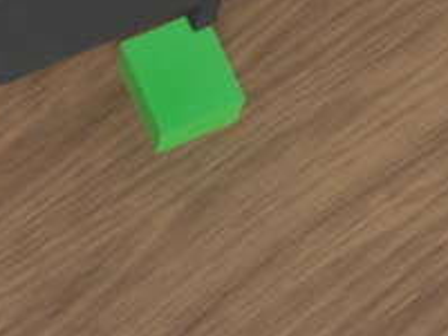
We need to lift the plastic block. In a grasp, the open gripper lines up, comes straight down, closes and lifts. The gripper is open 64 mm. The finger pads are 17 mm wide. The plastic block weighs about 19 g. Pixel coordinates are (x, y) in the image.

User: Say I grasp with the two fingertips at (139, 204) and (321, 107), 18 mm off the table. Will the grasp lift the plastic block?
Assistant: No.
